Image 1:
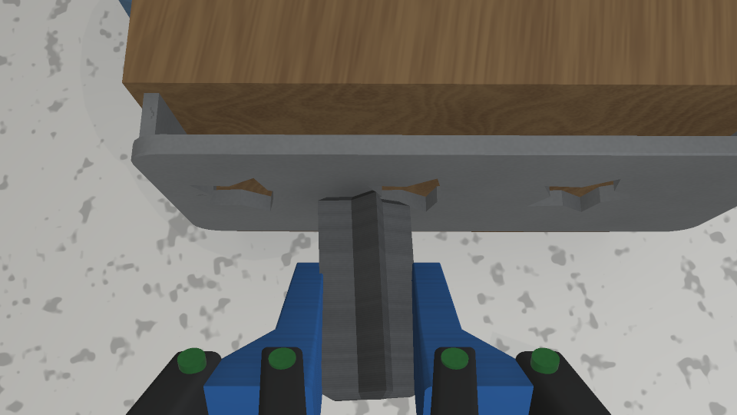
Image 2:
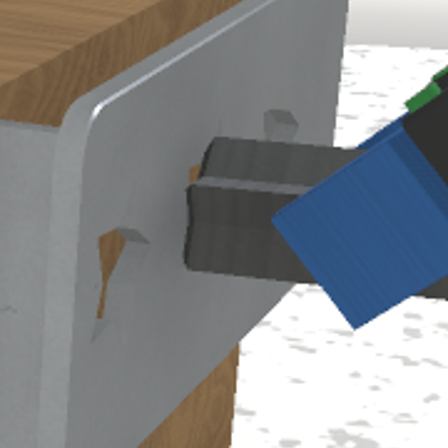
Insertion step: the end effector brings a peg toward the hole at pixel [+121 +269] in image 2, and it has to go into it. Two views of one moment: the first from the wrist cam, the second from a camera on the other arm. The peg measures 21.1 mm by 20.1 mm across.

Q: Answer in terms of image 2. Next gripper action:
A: Tilt the peg's rear end 2° down in the image, pivoting on its tip. Move the peg 10.2 mm down in the image and 24.2 mm closer to the camera. Then guide it straight in.
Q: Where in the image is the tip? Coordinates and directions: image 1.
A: (359, 203)
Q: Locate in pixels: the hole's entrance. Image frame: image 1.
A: (244, 196)
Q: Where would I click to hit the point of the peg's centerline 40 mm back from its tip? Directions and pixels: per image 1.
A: (368, 389)
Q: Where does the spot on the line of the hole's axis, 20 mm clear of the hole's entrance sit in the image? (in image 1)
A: (239, 283)
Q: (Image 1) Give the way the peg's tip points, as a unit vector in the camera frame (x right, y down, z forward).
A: [-0.05, -0.95, 0.31]
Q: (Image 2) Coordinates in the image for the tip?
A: (197, 209)
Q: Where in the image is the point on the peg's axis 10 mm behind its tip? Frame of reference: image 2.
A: (264, 216)
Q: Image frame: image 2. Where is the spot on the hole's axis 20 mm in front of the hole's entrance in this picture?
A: (262, 293)
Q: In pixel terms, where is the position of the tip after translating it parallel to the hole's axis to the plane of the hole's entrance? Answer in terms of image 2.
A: (182, 207)
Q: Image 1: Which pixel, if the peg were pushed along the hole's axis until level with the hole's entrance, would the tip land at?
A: (359, 193)
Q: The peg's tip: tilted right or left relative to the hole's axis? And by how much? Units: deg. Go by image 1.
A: left, 2°
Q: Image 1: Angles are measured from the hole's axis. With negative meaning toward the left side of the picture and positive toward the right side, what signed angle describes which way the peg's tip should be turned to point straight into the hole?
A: +2°
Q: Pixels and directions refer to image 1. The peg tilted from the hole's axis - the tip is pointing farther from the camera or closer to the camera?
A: farther
